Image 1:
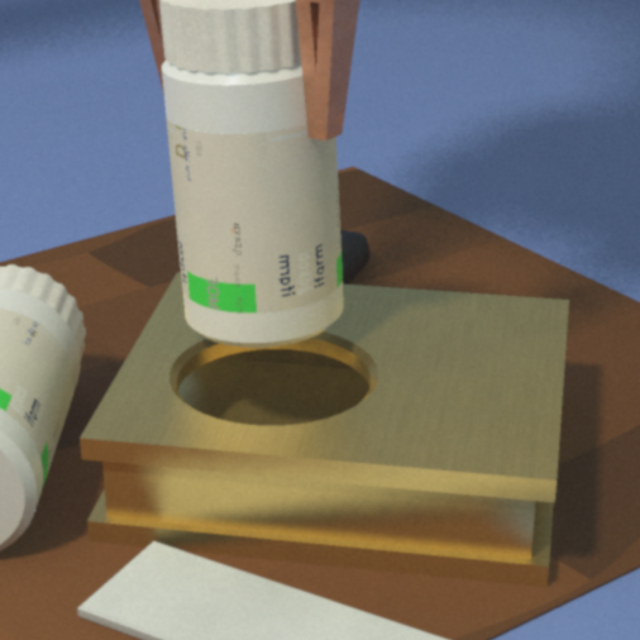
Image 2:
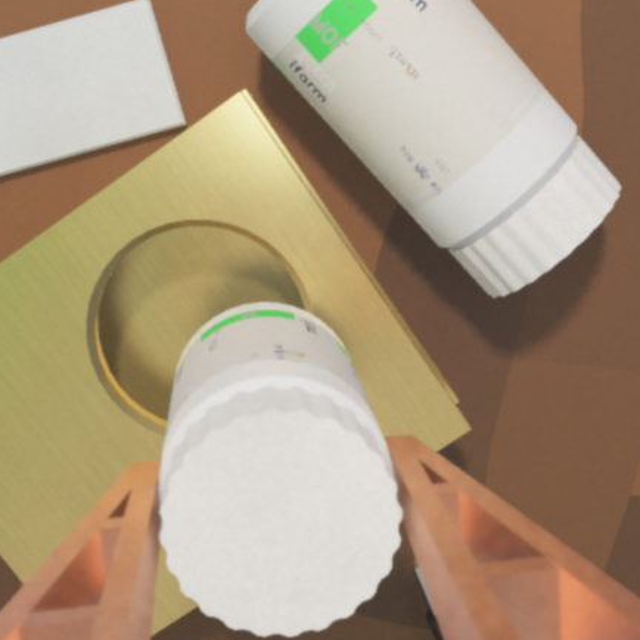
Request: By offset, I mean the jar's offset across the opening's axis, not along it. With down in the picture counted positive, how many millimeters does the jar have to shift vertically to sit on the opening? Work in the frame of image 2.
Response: -9.5 mm

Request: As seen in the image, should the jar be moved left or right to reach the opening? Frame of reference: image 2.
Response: Left

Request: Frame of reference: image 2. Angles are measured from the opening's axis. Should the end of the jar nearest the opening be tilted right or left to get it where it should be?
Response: right
